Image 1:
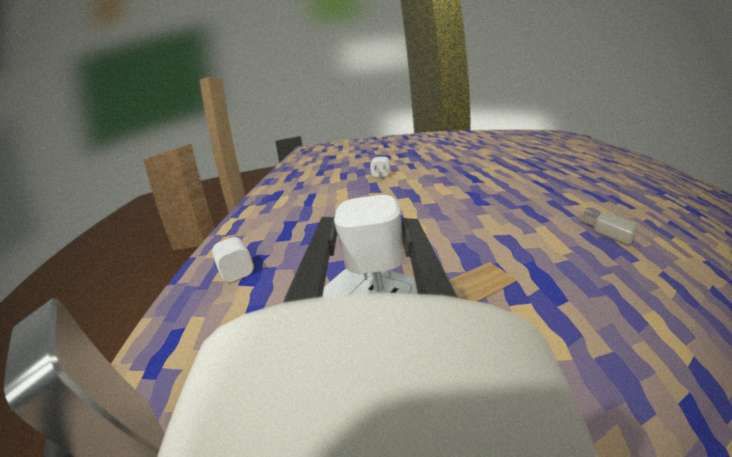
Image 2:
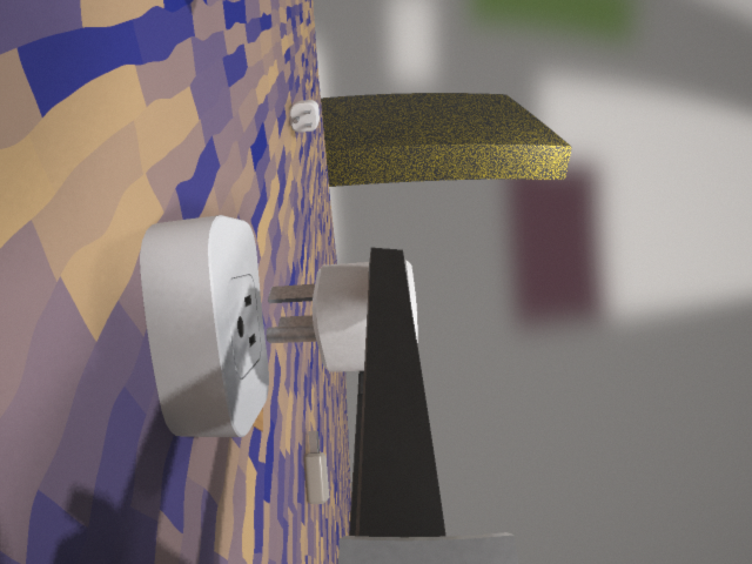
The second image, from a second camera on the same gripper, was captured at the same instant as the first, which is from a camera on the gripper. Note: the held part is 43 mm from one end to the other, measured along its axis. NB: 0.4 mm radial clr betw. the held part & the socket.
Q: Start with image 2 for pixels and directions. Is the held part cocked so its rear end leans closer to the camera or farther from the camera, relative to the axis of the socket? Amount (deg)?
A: Closer, 4 degrees
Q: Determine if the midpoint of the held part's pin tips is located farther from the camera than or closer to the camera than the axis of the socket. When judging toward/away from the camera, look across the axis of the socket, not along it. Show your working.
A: Image 2: tip at (271, 321), socket at (245, 323)
Image 1: tip at (378, 281), socket at (378, 294)
Let g be the gap along the axis, d the offset away from image 2's camera, and s the offset downward in image 2
s ≈ -0.1 mm
In image 2 it looks 7.9 mm out along the axis: 0.96 g + 0.28 d = 7.9
In image 1 it looks 0.7 mm across the axis (right is positive): 0.69 d + 0.72 s = 0.7
Solving: g = 7.9 mm, d = 1.1 mm
So: Farther
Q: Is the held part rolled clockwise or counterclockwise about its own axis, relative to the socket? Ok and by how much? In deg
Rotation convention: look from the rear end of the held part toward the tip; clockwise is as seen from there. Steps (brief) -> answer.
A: Across its tip, its midline runs from (265, 304) to (276, 338)
Matched to the socket, that would run from (269, 298) to (273, 344)
So it's rolled about 33° counterclockwise
So: Counterclockwise, 33 degrees
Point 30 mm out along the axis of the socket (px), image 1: (373, 246)
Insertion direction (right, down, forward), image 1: [0.11, 0.90, 0.43]
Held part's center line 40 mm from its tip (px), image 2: (403, 314)
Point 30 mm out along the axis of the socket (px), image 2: (343, 317)
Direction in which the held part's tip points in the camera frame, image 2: [-1.00, 0.07, 0.04]
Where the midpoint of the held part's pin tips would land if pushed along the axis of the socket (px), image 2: (246, 323)
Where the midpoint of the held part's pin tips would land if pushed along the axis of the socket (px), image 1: (379, 293)
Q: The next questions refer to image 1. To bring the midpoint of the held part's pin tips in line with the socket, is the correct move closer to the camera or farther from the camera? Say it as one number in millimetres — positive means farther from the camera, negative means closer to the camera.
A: -0.8
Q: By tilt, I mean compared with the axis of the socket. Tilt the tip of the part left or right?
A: Left
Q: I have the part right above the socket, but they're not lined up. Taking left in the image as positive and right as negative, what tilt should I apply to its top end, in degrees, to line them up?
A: -3°
